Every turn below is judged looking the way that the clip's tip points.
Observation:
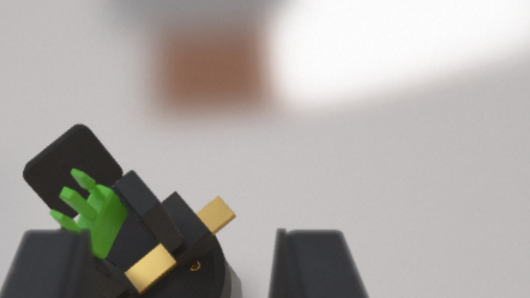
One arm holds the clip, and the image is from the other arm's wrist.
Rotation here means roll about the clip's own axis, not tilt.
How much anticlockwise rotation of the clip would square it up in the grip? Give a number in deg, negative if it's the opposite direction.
26
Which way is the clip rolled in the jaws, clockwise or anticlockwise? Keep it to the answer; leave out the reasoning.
clockwise
